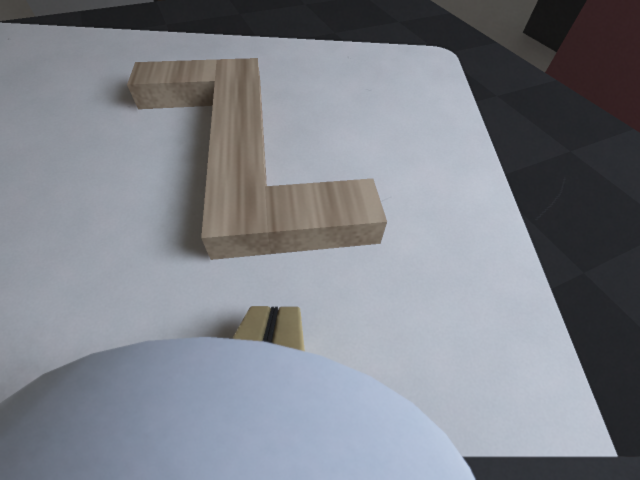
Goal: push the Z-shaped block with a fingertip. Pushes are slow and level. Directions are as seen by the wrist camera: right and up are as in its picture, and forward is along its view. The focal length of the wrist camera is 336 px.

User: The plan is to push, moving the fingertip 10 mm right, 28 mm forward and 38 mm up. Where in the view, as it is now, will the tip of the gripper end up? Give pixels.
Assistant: (312, 205)

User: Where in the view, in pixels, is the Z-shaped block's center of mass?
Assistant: (238, 138)

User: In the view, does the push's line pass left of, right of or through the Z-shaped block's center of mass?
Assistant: Right of it

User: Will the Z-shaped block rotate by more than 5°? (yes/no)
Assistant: yes
